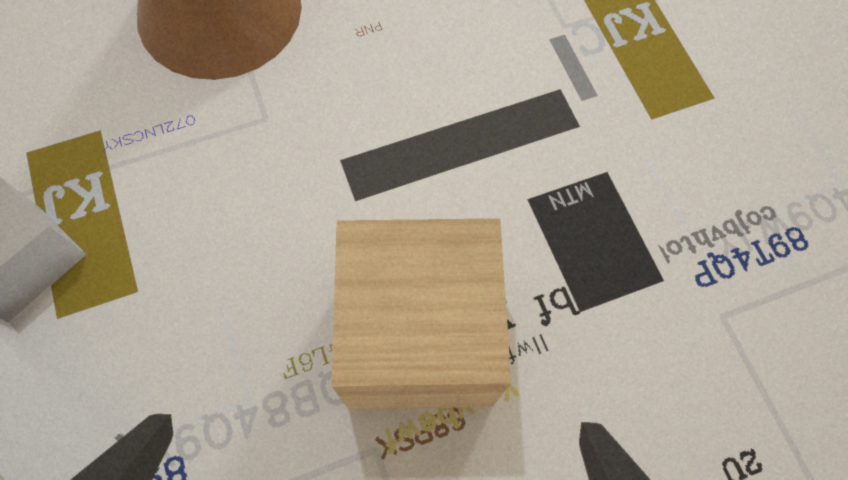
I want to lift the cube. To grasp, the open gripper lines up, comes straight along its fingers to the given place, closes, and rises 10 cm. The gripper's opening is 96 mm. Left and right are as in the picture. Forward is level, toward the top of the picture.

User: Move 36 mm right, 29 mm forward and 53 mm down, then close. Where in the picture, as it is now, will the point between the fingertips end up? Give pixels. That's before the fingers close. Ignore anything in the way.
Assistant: (498, 352)

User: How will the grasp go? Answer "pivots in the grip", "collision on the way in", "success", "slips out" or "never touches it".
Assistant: collision on the way in

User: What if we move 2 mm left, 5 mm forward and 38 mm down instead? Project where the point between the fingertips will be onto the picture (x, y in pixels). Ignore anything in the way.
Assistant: (376, 422)

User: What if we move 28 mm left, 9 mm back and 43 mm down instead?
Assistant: (285, 475)

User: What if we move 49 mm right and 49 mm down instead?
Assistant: (548, 445)

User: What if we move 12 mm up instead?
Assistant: (373, 422)

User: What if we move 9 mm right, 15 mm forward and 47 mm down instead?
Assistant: (416, 392)

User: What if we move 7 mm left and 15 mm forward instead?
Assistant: (347, 366)

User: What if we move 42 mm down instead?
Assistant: (383, 443)
